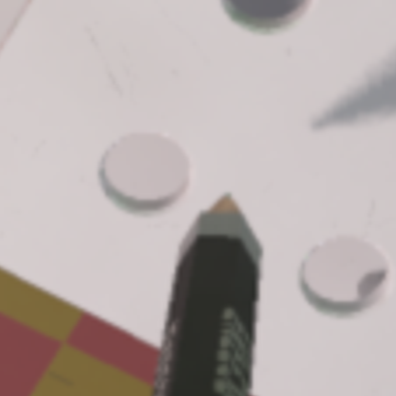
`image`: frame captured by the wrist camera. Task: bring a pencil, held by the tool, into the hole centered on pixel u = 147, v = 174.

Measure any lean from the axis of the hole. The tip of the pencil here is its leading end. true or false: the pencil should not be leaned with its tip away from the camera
true
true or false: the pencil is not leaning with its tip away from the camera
false
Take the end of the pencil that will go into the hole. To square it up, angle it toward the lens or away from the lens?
Toward the lens
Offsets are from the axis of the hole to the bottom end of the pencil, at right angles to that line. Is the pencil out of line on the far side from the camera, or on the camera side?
On the camera side, 3.0 mm.
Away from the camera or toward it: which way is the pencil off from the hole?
toward
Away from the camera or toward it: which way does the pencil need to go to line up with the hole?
away
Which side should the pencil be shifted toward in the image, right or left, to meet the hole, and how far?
Left, 8.3 mm
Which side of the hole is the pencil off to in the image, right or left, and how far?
Right, 8.3 mm
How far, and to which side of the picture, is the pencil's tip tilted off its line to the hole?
5° to the right
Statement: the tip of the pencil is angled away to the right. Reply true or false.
true
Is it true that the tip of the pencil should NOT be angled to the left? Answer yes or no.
no
